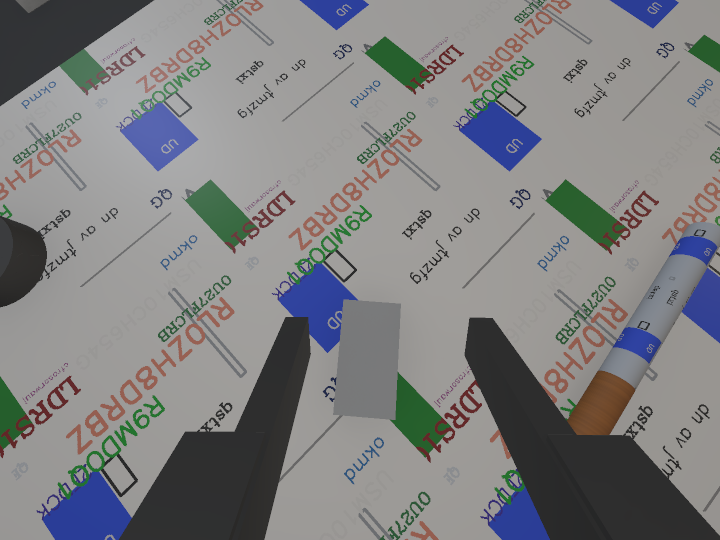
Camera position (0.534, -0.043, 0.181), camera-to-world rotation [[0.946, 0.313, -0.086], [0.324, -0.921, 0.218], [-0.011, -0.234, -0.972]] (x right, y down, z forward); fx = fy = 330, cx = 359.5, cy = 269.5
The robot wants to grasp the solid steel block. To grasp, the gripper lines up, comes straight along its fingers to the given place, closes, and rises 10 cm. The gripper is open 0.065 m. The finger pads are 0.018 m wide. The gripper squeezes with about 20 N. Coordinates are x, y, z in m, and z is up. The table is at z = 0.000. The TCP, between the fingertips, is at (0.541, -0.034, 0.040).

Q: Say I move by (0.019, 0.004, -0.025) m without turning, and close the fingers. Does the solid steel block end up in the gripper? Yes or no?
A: No

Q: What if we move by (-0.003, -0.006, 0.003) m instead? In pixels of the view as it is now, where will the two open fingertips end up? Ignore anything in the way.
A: (295, 345) and (455, 346)

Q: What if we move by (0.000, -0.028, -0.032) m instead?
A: (300, 390) and (431, 391)

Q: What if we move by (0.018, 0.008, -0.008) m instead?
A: (356, 329) and (503, 330)
